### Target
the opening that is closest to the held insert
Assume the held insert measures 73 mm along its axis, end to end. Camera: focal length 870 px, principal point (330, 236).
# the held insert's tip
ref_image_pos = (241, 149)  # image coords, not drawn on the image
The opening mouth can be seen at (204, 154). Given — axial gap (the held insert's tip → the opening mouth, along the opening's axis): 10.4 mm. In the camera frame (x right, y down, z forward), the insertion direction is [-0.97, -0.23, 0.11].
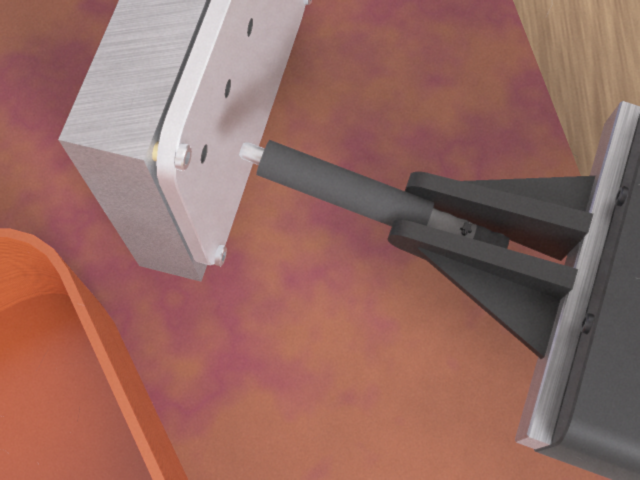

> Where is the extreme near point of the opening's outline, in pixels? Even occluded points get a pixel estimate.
(201, 153)

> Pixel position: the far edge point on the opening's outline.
(206, 154)

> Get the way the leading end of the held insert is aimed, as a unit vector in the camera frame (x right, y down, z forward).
[-0.93, -0.36, -0.01]

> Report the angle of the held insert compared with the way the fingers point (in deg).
6°

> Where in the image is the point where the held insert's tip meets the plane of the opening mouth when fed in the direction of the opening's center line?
(203, 140)

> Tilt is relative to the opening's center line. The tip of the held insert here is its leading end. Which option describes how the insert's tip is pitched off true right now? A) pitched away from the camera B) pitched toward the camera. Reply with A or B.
B

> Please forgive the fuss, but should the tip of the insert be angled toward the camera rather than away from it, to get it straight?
No

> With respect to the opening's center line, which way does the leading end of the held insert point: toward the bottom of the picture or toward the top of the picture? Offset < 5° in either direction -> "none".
up

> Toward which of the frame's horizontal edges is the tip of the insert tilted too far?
Toward the top edge

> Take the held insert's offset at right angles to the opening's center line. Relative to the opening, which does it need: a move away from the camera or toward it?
away

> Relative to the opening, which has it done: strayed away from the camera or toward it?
toward
